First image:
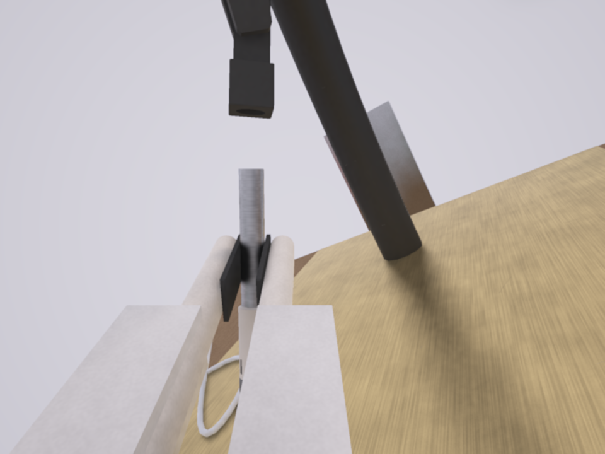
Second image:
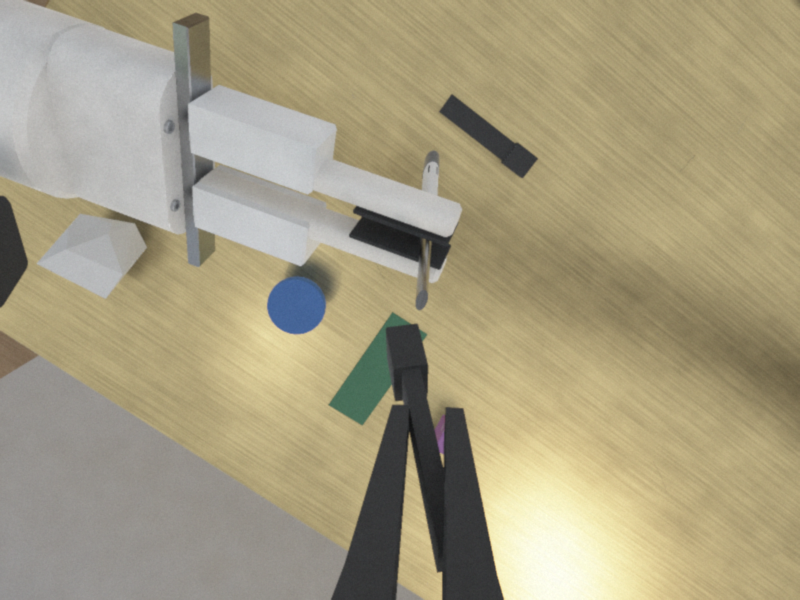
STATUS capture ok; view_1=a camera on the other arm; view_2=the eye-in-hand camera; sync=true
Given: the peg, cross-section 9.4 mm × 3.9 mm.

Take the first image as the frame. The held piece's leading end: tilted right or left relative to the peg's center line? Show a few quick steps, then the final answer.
Leading end at (250, 112)
20 mm back along its center line: (251, 58)
If it were straight, that would be at (249, 52)
The difference has a component of 1.7 px right
At about 2.88 px/mm, that's 1.7 / 2.88 = 0.6 mm
Its back end leans asin(0.6 / 20) = 2° that way, so its leading end points left
Answer: Left

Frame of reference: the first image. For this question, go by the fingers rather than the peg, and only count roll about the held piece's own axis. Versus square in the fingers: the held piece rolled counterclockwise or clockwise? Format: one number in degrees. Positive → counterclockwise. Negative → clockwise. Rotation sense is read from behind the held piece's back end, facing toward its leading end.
1

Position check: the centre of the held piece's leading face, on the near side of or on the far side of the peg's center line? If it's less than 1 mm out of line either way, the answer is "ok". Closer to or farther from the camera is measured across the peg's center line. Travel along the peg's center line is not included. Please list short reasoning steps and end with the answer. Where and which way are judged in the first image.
The first image: leading end at (250, 112), peg at (251, 168)
The second image: leading end at (402, 341), peg at (421, 300)
Let g be the gap along the axis, d the offset away from the first image's camera, and s the offset to the right in the first image
s ≈ 0.2 mm
In the first image it looks 19.7 mm out along the axis: 1.0 g - 0.03 d = 19.7
In the second image it looks -5.0 mm across the axis (right is positive): 1.0 d - 0.02 s = -5.0
Solving: g = 19.6 mm, d = -5.0 mm
Answer: Near side

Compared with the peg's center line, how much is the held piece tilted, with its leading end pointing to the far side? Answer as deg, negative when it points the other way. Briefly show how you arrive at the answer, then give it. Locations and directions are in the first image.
Leading end at (250, 112)
20 mm back along its center line: (251, 58)
If it were straight, that would be at (249, 52)
The difference has a component of 4.4 px to the far side
At about 0.96 px/mm, that's 4.4 / 0.96 = 4.6 mm
Its back end leans asin(4.6 / 20) = 13° that way, so its leading end points to the near side
Answer: -13

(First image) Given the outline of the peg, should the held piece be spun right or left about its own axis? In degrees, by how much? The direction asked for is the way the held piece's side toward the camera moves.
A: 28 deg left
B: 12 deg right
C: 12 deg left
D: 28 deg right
C
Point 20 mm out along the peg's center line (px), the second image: (418, 343)
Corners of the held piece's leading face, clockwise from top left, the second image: (385, 326), (418, 322), (418, 356), (387, 360)
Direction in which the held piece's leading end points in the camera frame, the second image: [-0.16, -0.69, 0.71]
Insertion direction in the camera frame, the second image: [0.07, -0.67, 0.74]
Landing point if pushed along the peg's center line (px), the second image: (406, 299)
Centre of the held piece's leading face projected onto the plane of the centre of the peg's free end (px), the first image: (251, 168)
